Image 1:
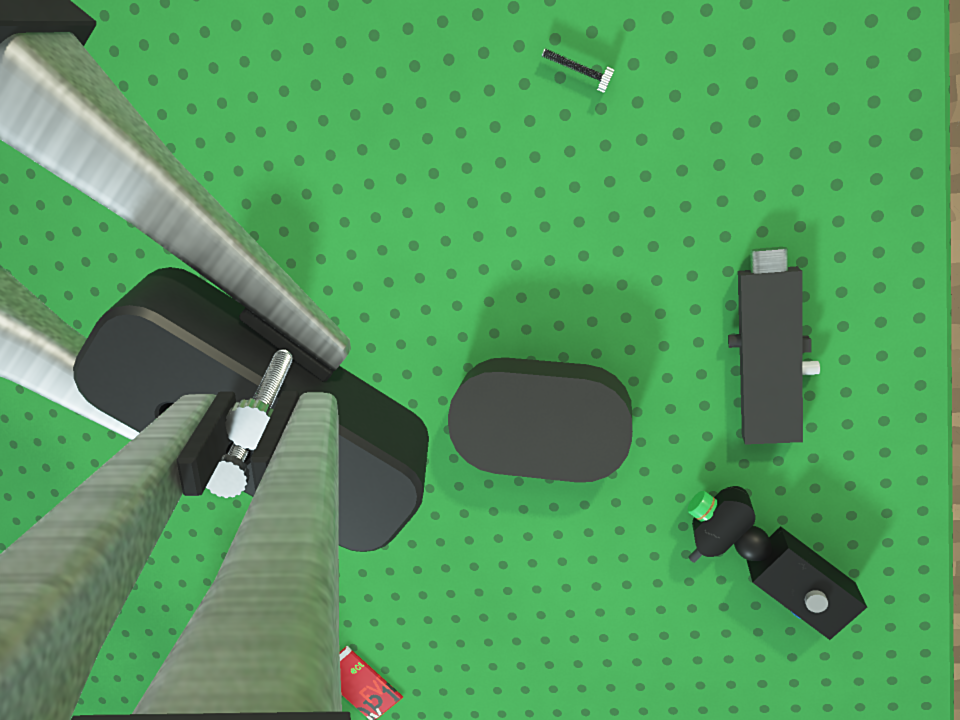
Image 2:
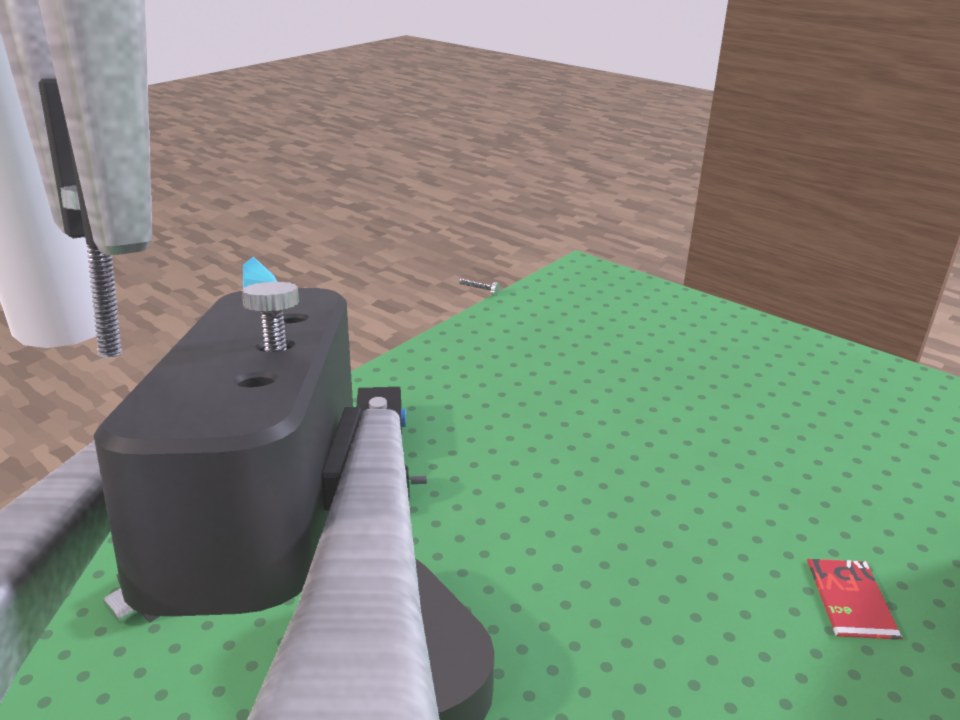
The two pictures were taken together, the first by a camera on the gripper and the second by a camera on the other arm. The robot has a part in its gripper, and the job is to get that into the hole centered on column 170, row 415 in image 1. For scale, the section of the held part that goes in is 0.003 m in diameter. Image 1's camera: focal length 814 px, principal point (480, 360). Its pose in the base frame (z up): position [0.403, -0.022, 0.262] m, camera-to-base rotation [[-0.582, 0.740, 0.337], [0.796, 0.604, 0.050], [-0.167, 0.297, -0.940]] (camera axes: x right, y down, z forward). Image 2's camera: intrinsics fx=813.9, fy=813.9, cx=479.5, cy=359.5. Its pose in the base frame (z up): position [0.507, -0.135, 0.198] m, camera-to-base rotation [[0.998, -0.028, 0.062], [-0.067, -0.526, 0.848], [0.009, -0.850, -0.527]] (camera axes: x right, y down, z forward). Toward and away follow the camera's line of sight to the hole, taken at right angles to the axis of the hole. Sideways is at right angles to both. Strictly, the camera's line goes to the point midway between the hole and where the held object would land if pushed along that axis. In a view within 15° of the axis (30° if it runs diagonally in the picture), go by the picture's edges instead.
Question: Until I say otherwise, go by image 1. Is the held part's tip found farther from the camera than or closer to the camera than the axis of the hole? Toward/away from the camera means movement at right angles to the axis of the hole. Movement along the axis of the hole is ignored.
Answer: closer
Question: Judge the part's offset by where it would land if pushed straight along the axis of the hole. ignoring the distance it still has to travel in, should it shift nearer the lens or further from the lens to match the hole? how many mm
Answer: further from the lens, 20.4 mm
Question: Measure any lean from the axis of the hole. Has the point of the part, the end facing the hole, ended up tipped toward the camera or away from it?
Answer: Toward the camera
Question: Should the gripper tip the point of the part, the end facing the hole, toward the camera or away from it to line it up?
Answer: Away from it
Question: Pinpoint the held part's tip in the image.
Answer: (283, 357)
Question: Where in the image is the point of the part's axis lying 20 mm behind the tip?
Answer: (252, 422)
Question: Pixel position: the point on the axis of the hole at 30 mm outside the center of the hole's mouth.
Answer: (95, 521)
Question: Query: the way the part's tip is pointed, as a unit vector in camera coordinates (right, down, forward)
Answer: [0.01, -0.47, 0.88]
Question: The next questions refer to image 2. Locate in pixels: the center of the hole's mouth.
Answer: (255, 379)
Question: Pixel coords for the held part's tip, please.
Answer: (109, 354)
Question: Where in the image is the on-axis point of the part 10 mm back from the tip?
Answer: (102, 279)
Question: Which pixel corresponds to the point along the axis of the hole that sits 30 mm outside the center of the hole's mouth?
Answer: (228, 120)
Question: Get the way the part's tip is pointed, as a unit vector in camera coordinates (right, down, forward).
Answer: [-0.05, 0.95, 0.31]
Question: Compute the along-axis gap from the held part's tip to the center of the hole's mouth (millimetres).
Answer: 0.2 mm
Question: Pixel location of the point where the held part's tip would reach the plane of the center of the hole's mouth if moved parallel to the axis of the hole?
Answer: (110, 356)
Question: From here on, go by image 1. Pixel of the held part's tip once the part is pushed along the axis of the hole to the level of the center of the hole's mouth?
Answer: (283, 356)
